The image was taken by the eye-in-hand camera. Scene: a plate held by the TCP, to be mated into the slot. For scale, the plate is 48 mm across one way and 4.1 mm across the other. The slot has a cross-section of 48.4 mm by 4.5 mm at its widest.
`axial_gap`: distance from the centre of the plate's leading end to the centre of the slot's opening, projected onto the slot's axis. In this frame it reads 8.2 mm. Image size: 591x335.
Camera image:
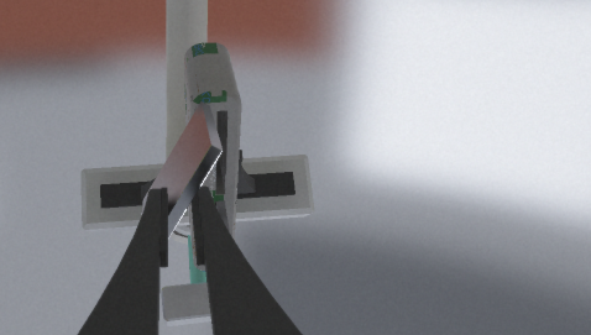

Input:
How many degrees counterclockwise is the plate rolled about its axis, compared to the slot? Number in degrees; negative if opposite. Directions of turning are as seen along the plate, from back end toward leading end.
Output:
-32
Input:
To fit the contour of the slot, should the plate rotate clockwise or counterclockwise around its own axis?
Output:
Counterclockwise
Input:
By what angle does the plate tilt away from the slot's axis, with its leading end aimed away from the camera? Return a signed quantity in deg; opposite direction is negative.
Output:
23
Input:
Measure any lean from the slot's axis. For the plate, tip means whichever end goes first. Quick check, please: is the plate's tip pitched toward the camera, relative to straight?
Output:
No
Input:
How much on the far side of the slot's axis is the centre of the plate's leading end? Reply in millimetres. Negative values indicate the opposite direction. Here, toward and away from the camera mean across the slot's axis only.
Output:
-12
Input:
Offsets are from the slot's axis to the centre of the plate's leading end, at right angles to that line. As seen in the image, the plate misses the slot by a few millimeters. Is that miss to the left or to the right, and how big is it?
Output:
To the left, 19 mm
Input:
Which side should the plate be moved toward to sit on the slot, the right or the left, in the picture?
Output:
right
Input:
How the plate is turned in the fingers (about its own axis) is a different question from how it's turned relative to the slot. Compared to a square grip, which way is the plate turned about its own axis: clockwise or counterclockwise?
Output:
Clockwise
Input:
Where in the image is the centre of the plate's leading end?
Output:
(175, 153)
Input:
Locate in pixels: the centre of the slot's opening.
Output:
(221, 155)
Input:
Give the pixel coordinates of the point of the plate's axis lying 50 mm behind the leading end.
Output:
(178, 205)
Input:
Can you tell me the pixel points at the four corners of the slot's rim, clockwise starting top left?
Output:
(217, 111), (228, 110), (225, 194), (215, 194)
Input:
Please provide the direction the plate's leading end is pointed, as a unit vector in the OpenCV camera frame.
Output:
[-0.04, -0.28, 0.96]
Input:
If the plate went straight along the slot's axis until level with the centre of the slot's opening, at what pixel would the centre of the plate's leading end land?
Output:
(174, 140)
